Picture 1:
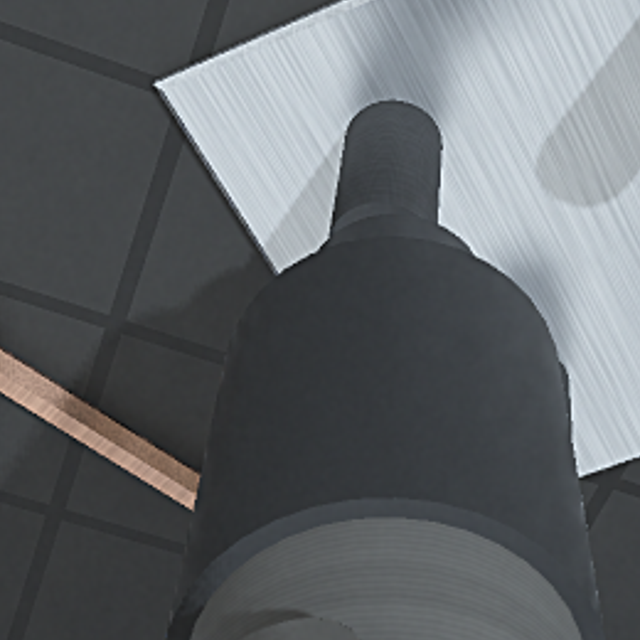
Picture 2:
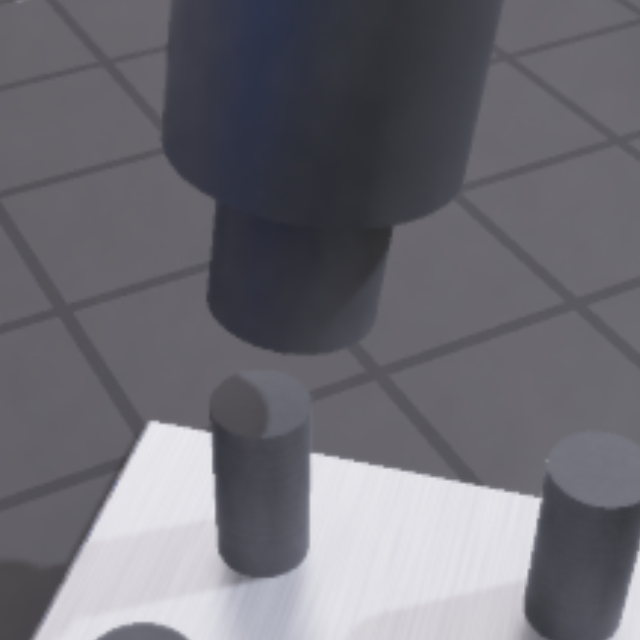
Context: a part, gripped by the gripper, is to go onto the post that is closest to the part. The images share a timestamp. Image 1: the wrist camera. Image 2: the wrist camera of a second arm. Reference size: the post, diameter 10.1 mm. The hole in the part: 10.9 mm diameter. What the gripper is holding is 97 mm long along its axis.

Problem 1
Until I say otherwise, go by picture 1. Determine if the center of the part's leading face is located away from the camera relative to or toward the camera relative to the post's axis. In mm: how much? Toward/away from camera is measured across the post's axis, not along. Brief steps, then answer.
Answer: Picture 1: leading end at (395, 297), post at (381, 249)
Picture 2: leading end at (291, 306), post at (260, 403)
Let g be the gap along the axis, d the offset away from picture 1's camera, and s the offset to the right in picture 1
s ≈ 1.6 mm
In picture 1 it looks 3.9 mm out along the axis: 0.54 g + 0.84 d - 0.01 s = 3.9
In picture 2 it looks 8.9 mm out along the axis: 0.75 g - 0.43 d - 0.51 s = 8.9
Solving: g = 11.4 mm, d = -2.7 mm
=> toward, 2.7 mm
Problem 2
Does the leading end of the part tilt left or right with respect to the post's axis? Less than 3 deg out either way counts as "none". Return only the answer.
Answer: none
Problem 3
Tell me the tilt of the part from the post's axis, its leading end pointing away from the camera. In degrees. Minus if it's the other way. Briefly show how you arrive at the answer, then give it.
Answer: If it were straight, the part would be seen about 34° from end-on
It's seen about 27° from end-on
Its back end leans 34 - 27 = 7° toward the camera, so its leading end points away from the camera
=> 7
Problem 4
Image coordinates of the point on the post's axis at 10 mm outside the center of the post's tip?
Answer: (374, 310)
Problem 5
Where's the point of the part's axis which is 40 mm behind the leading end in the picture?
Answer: (389, 576)
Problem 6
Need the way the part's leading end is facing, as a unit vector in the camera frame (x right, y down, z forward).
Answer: [-0.04, -0.50, 0.87]
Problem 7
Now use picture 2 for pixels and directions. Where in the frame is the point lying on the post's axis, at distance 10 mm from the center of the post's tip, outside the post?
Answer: (258, 322)
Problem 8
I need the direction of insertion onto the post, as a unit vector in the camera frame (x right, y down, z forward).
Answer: [0.01, 0.74, 0.68]
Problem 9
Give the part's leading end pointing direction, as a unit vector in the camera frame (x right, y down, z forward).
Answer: [-0.11, 0.77, 0.62]
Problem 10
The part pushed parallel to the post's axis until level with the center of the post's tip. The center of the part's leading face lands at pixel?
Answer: (291, 399)
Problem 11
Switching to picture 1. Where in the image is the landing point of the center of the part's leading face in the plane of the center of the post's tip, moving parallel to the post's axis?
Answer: (401, 227)
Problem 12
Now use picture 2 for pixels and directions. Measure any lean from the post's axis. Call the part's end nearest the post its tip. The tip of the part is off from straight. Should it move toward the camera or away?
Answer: away
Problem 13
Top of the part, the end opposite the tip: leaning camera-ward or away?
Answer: Away
